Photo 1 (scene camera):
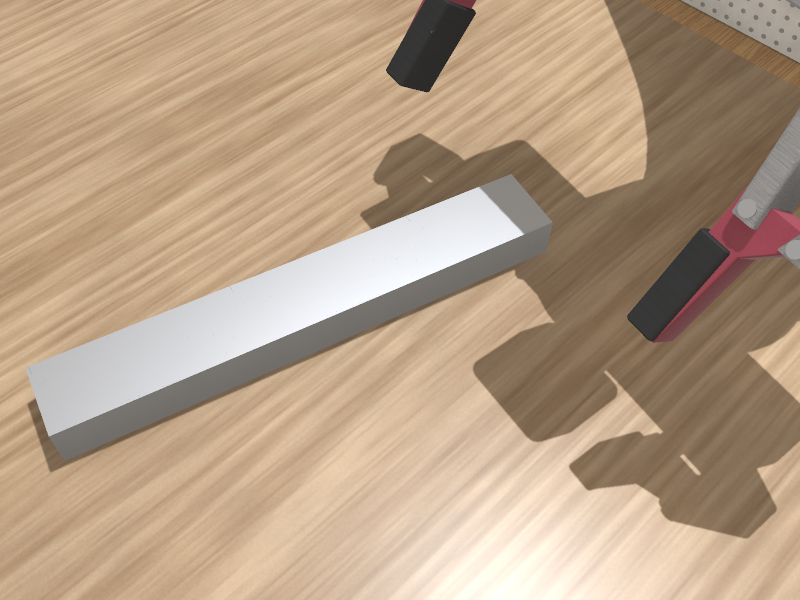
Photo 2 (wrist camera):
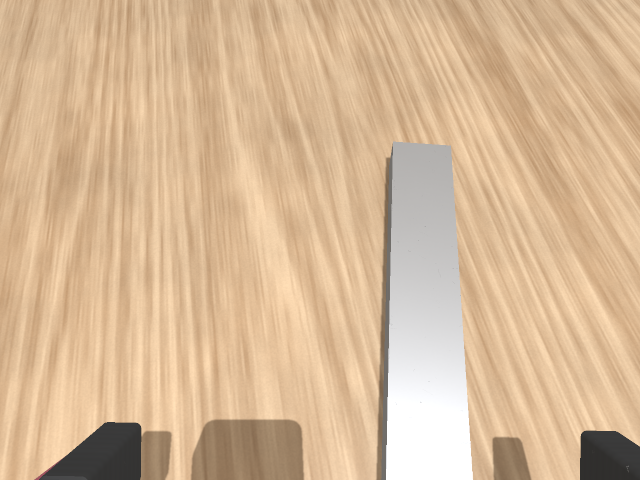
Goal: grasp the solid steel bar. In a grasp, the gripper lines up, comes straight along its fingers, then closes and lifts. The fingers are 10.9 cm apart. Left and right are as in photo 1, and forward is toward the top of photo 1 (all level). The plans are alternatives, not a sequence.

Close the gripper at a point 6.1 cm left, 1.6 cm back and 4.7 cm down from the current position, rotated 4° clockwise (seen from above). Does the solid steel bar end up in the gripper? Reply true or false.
true

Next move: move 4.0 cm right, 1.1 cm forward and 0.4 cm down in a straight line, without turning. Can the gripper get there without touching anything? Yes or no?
Yes

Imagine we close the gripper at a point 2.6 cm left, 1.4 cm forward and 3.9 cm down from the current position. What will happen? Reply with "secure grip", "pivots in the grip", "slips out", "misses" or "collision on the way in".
pivots in the grip

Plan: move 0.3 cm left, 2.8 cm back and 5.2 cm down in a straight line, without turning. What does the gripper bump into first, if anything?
The solid steel bar

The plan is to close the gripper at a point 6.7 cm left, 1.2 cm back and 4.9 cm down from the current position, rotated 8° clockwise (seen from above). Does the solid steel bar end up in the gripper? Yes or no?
Yes

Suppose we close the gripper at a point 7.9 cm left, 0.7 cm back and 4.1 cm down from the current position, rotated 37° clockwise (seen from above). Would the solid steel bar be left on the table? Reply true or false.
true

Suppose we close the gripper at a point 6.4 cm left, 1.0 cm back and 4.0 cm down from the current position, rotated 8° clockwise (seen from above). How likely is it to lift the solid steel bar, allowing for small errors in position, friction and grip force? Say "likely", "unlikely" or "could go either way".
likely

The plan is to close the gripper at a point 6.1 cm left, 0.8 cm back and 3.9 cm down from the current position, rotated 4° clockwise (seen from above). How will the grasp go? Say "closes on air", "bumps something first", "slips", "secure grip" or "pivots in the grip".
secure grip

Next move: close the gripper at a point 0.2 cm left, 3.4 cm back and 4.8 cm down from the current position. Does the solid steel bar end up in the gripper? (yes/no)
no

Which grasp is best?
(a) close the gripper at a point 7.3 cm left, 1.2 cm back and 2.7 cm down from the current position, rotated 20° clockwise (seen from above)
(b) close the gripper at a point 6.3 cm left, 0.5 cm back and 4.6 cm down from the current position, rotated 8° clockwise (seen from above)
(b)
